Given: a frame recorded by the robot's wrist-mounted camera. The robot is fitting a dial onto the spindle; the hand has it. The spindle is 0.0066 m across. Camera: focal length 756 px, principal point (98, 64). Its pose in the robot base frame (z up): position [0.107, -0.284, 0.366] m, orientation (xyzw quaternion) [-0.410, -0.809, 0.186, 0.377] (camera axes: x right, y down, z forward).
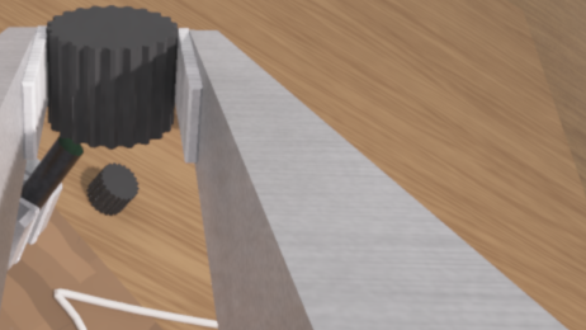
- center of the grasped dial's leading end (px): (110, 118)
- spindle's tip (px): (70, 144)
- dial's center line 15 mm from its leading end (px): (111, 53)
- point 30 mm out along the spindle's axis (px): (148, 40)
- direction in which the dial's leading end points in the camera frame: [-0.01, 0.92, 0.38]
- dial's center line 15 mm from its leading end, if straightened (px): (150, 66)
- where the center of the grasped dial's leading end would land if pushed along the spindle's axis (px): (85, 151)

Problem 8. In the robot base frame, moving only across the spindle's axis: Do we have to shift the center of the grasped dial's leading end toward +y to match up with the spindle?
no

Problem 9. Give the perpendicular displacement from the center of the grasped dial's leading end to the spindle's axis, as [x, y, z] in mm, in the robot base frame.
[1.2, -3.5, 0.3]

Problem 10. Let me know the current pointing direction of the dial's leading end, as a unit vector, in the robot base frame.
[0.19, 0.54, -0.82]

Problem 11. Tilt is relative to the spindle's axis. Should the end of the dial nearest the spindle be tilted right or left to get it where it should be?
left

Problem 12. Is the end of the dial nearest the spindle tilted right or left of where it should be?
right

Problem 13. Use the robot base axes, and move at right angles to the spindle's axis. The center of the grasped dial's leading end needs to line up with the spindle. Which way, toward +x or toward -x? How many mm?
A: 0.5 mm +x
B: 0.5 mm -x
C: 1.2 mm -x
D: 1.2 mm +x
D

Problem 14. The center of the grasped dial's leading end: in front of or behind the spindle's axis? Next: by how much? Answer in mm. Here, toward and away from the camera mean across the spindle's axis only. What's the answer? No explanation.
behind, 1.5 mm

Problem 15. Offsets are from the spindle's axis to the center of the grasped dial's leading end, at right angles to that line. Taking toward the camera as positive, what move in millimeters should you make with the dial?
1.5 mm

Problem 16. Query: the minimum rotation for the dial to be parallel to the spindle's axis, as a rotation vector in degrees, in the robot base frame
[-31, -3, -10]
